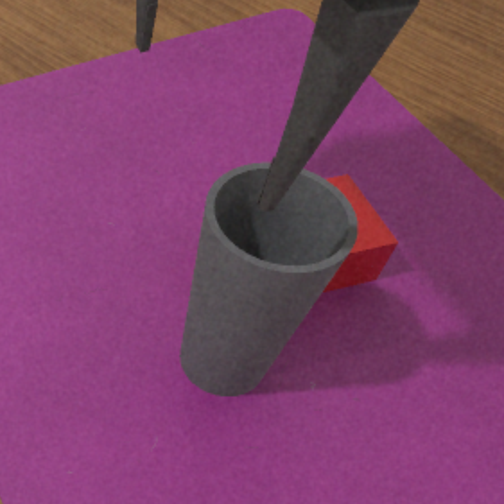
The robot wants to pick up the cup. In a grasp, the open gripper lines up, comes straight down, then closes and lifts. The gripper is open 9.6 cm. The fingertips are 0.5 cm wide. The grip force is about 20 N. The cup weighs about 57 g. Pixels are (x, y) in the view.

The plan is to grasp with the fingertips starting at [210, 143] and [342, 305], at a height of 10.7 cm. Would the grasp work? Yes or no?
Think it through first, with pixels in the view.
Way in: clear.
The fingers overlap it by 0.2 cm from their tips.
Width at the pads: 6.0 cm
Once gripped, the pads press on it about 10° from head-on.
Weight: about 57 g
Center of mass: [247, 297], 0.8 cm horizontally from the middle of where it's gripped
The pads can hold that.
Answer: Yes
